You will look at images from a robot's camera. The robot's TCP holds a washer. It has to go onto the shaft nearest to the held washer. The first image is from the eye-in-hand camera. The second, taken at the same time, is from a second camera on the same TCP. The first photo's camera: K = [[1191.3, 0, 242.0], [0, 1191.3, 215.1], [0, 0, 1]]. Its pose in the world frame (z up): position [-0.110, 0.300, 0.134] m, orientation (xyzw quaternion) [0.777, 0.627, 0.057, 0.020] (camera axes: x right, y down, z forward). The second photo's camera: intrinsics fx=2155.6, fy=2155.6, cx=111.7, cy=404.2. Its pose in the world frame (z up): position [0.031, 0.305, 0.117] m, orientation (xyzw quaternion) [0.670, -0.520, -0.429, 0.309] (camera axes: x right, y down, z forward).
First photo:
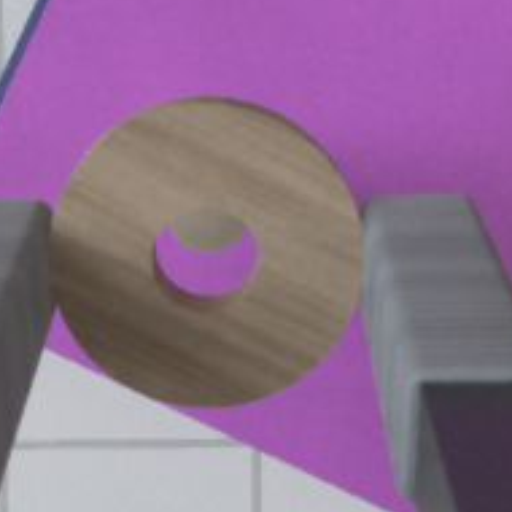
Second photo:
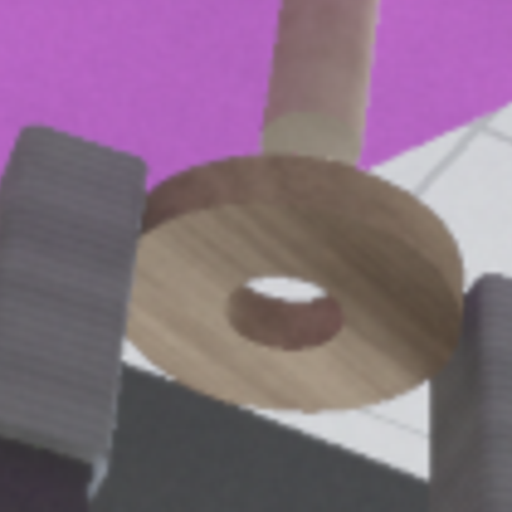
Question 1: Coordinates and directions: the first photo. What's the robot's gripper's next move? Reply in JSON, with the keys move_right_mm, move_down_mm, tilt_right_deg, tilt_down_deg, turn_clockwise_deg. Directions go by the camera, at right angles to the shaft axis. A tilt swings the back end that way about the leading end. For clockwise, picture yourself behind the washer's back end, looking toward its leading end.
{"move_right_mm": -0.3, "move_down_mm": -0.1, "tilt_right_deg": 0, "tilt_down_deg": 0, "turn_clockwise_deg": 0}
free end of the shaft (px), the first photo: (207, 212)
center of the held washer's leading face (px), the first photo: (207, 245)
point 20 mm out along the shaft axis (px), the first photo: (199, 276)
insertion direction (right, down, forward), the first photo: [0.00, -0.23, 0.97]
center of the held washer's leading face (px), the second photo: (290, 264)
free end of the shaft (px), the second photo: (310, 146)
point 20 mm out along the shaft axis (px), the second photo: (280, 372)
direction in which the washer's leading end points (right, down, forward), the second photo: [0.15, -0.83, 0.54]
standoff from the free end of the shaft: 11.0 mm
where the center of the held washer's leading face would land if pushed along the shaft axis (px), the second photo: (306, 143)
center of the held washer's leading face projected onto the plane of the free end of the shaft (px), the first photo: (211, 213)
